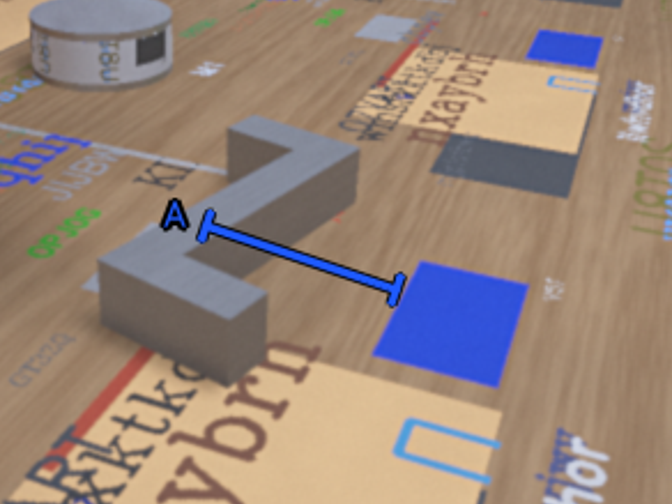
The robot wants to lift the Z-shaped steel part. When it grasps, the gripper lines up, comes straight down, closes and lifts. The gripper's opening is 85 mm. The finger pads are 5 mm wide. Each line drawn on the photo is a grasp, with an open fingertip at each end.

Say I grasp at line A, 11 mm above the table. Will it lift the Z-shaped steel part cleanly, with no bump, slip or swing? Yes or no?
Yes
